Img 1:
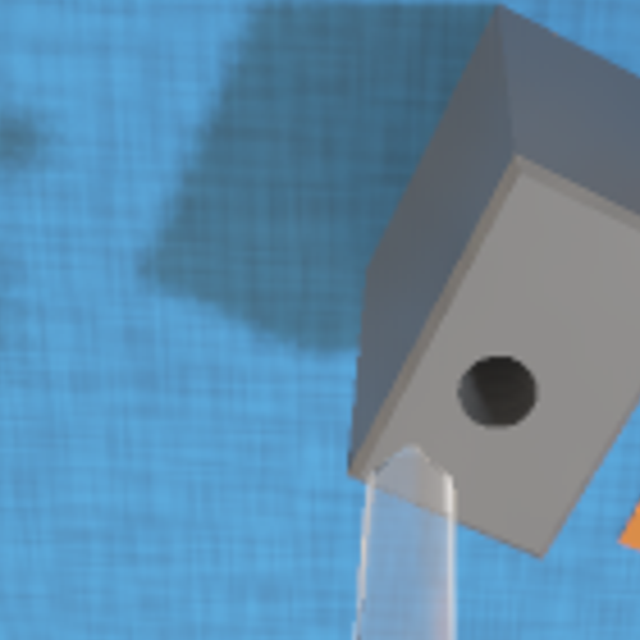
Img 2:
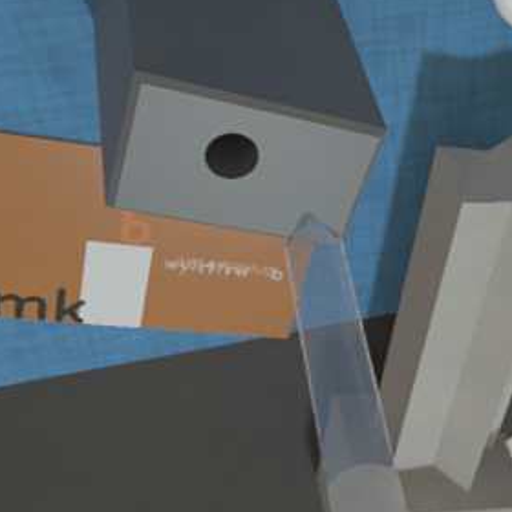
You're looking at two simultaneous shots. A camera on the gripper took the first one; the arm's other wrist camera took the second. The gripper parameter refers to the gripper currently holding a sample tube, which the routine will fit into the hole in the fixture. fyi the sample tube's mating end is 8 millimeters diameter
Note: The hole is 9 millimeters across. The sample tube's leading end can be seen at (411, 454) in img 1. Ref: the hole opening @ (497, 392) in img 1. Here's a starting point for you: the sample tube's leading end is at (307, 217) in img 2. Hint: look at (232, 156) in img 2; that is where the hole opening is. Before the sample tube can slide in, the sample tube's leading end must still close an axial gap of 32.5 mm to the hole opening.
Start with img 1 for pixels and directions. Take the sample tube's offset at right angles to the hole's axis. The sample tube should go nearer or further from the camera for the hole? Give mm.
Further, 9 mm.
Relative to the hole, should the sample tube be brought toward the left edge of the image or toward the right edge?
It should be brought toward the right edge.
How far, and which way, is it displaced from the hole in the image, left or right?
9 mm left
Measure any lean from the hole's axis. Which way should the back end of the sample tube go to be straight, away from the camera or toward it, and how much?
Toward the camera, 2 degrees.
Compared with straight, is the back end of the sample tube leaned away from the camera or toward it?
Away from the camera
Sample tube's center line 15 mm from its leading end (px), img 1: (408, 539)
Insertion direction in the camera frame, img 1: [-0.01, -0.55, 0.83]
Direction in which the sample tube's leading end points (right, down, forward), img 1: [0.00, -0.58, 0.81]
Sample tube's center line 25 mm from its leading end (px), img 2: (332, 336)
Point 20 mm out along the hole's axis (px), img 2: (246, 228)
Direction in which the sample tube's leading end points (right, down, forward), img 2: [-0.22, -0.73, 0.65]
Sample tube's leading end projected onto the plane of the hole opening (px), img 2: (275, 98)
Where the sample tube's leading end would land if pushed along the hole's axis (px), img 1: (415, 317)
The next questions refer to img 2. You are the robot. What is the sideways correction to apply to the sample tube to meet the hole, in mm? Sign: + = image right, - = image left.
-9 mm
